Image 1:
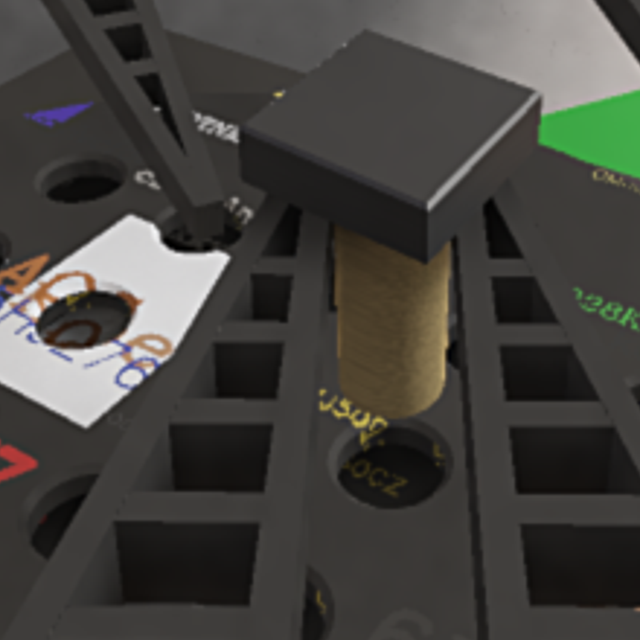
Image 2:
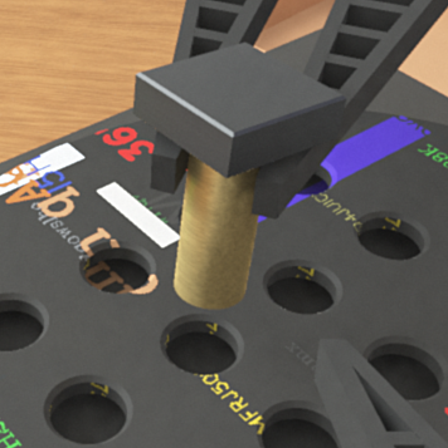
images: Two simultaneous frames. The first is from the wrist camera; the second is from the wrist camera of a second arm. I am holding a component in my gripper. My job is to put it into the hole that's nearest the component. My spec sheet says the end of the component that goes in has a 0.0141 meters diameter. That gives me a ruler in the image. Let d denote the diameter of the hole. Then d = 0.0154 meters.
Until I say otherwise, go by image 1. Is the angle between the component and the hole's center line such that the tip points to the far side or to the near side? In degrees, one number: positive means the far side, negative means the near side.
6
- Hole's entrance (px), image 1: x=390, y=460
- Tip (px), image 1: x=391, y=376
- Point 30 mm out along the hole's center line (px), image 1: x=392, y=288
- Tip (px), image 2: x=209, y=286
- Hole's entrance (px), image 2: x=202, y=343
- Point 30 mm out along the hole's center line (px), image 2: x=214, y=236
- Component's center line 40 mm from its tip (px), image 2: x=236, y=104
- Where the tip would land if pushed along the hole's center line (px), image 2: x=203, y=340
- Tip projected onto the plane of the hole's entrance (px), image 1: x=390, y=464

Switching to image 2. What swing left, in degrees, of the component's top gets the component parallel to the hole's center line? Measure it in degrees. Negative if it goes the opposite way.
1
